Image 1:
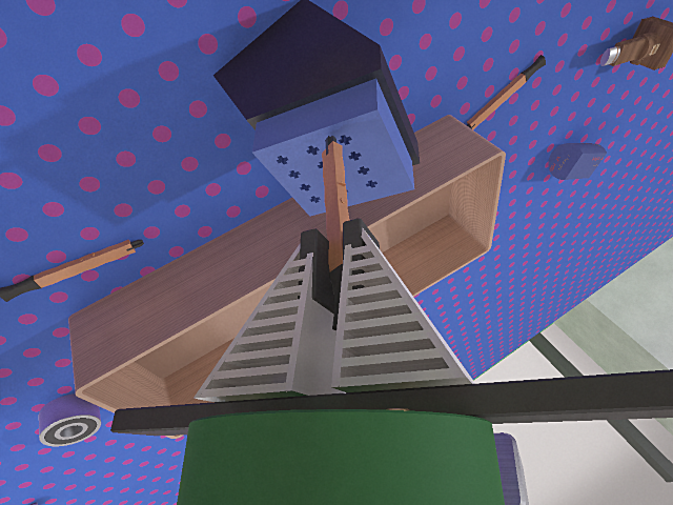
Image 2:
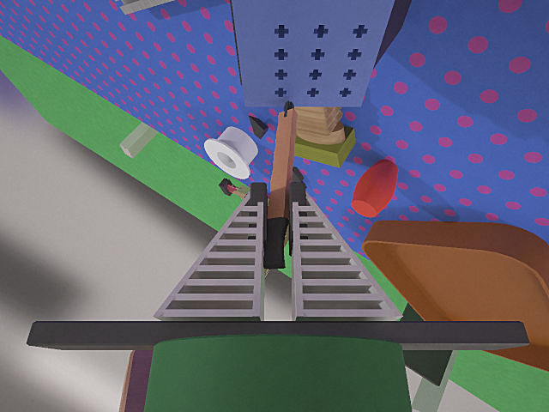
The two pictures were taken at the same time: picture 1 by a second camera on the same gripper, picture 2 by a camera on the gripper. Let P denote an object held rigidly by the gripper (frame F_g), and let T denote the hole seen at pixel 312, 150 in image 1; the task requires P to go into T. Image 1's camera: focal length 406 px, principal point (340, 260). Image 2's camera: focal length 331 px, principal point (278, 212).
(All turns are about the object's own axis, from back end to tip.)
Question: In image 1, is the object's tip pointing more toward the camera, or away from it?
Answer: Away

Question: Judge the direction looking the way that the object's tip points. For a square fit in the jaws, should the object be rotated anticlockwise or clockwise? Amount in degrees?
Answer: 29° clockwise

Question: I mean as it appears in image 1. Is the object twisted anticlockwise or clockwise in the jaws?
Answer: Anticlockwise

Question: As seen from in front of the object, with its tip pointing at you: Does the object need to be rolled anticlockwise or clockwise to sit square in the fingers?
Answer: Anticlockwise
